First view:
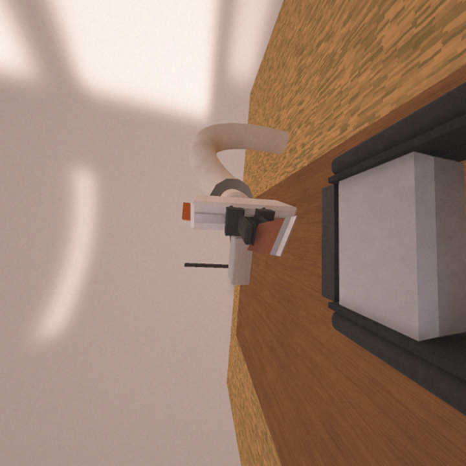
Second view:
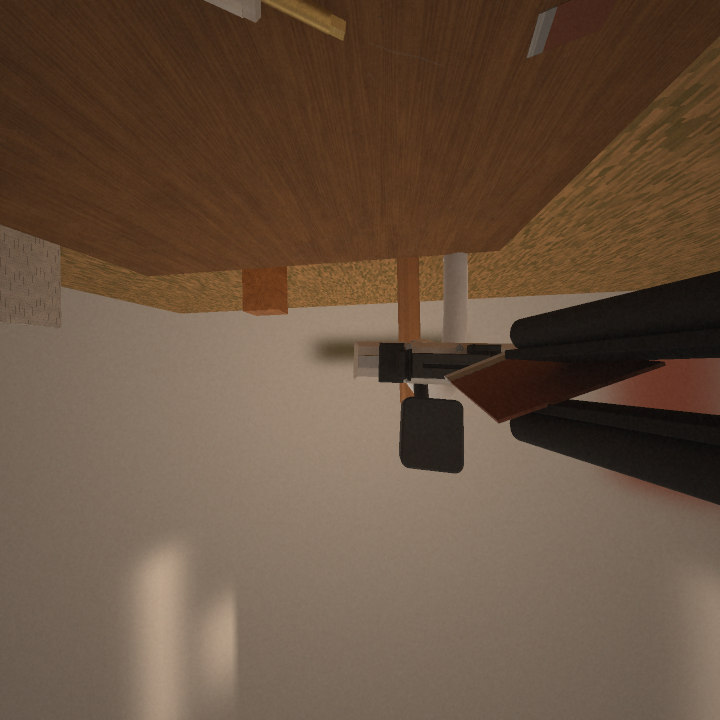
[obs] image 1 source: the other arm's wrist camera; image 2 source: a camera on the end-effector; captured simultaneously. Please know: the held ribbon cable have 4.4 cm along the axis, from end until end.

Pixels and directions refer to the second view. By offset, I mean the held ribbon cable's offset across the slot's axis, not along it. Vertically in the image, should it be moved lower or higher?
Lower
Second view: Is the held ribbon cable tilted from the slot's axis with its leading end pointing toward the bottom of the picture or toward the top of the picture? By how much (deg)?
5 deg up
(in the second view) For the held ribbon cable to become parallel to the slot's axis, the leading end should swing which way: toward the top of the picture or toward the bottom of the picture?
Down
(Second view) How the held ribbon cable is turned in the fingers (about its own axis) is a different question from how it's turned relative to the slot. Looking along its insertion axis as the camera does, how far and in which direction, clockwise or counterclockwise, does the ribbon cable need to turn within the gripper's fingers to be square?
It needs to turn 25° clockwise in the fingers.
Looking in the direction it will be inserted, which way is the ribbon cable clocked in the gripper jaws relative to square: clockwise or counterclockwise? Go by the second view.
Counterclockwise
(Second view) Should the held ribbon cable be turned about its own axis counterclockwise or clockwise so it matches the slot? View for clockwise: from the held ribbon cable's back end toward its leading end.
Clockwise
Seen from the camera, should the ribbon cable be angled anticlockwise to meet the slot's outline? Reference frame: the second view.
No
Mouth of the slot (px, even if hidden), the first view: (335, 241)
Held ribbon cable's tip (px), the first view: (289, 235)
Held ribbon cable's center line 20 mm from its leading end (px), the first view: (269, 236)
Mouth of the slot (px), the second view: (450, 366)
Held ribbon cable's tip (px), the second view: (478, 363)
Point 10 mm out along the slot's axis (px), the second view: (455, 367)
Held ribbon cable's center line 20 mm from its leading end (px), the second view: (505, 372)
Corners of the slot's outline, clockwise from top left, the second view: (423, 363), (478, 365), (478, 369), (423, 367)
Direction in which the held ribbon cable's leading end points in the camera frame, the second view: [0.16, -0.09, 0.98]
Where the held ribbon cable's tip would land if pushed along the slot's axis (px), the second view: (456, 362)
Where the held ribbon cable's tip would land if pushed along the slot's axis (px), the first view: (341, 234)
